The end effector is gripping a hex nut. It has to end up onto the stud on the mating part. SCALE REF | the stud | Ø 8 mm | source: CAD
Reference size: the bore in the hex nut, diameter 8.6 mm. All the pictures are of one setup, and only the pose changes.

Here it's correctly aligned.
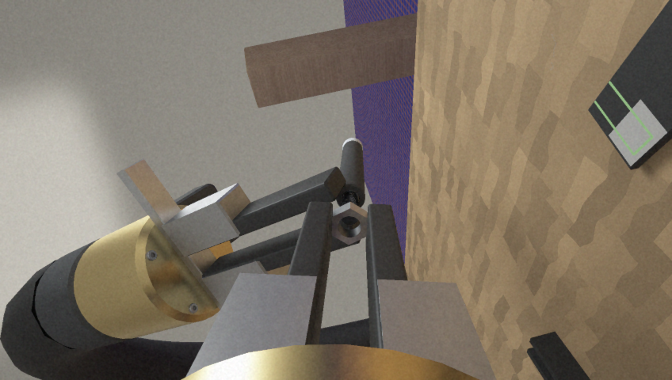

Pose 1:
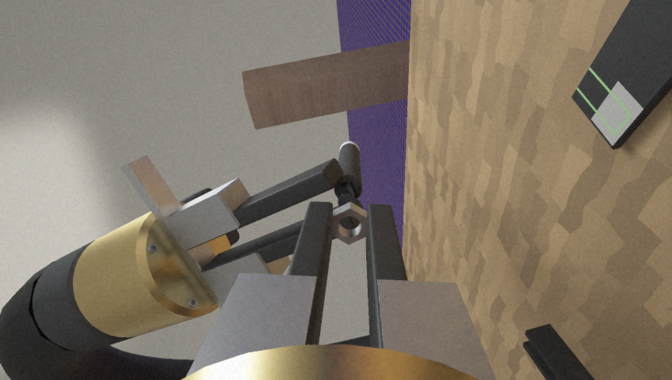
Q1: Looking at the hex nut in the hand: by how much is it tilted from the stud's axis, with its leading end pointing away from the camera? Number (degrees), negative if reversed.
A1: -4
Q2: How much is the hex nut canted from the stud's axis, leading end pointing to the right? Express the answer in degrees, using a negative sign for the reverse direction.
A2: 1
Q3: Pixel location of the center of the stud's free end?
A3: (347, 202)
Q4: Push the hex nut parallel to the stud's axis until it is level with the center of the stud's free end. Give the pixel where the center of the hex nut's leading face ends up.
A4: (349, 211)
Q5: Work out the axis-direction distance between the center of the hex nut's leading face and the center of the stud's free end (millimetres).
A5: 9.5 mm

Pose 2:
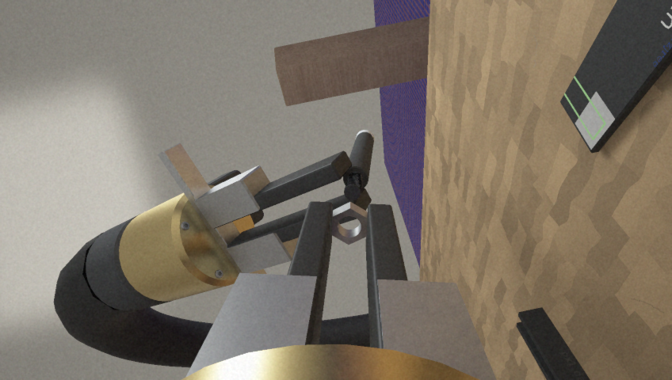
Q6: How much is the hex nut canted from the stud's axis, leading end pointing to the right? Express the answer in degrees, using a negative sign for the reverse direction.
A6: -4
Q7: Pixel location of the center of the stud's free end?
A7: (352, 192)
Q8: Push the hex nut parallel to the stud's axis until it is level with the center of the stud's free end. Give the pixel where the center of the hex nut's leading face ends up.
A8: (355, 193)
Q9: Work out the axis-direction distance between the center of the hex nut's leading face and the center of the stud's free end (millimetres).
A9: 29.4 mm

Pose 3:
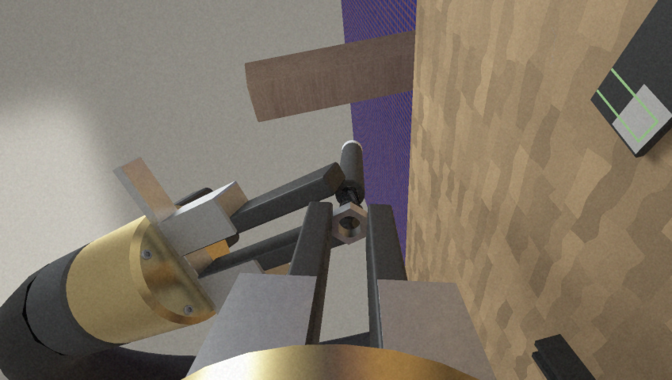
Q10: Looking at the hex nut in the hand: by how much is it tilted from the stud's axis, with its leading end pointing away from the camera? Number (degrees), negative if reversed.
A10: -2
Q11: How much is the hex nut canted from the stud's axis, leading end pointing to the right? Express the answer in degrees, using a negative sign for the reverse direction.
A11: 0
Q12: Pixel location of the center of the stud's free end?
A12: (349, 210)
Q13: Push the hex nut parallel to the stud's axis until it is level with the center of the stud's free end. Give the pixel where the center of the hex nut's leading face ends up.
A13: (349, 218)
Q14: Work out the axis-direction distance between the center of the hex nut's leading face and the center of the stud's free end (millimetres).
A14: 0.4 mm

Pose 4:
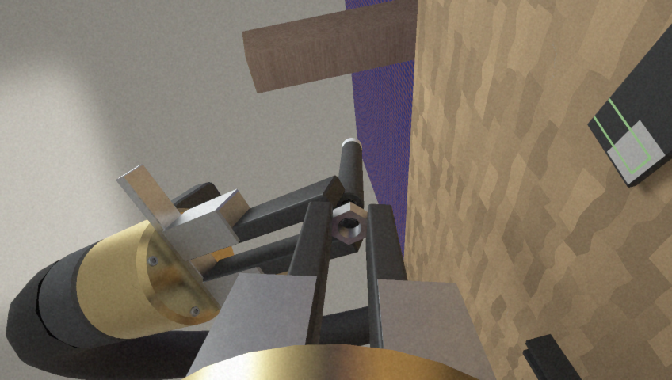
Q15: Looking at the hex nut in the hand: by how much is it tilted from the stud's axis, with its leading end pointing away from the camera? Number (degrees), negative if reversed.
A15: -3
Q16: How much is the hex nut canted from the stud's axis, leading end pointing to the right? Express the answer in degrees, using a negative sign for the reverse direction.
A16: 0
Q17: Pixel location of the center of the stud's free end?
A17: (348, 227)
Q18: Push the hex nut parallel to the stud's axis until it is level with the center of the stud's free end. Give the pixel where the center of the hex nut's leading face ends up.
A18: (349, 216)
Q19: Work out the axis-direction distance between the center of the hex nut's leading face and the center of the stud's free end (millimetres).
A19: 2.1 mm
